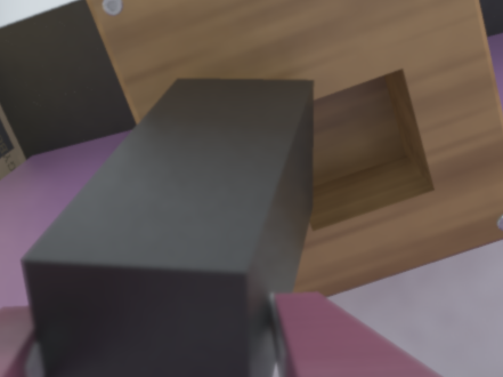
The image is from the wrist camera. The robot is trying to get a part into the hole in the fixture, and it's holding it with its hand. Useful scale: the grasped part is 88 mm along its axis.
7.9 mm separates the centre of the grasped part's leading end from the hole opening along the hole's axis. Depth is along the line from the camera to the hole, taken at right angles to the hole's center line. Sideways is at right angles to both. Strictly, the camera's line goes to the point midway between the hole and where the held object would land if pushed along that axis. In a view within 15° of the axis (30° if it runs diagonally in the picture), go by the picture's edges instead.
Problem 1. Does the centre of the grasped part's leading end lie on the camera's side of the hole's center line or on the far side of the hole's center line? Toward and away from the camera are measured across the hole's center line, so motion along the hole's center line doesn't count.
camera's side

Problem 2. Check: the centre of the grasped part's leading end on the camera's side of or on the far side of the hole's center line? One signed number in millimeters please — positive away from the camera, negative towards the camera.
-15.5

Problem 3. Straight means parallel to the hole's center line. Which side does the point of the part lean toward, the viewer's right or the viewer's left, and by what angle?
The viewer's right, 14°

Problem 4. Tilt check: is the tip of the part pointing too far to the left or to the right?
right

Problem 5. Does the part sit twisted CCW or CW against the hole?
It sits twisted 17° CW.

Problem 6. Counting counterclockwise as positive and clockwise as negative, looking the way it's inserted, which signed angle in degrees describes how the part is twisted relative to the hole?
-17°

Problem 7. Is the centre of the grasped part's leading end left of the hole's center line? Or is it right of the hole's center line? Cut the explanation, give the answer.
left

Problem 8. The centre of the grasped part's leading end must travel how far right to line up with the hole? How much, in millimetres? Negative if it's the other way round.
22.9

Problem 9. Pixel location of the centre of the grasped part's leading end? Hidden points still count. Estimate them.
(246, 144)

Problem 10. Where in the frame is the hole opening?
(355, 153)

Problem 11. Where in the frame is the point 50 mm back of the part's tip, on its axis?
(199, 241)

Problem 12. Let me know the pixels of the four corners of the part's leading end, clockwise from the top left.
(177, 77), (314, 79), (312, 208), (186, 202)

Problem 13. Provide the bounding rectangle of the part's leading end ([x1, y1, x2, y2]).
[177, 77, 314, 208]

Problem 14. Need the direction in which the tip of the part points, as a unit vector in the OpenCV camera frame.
[0.19, -0.48, 0.86]

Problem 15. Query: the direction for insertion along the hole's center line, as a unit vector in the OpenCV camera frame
[-0.04, -0.41, 0.91]

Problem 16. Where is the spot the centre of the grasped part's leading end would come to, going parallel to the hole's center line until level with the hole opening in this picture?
(244, 135)

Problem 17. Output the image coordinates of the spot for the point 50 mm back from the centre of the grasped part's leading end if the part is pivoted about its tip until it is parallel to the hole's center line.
(262, 221)

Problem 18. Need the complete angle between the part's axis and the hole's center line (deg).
14°
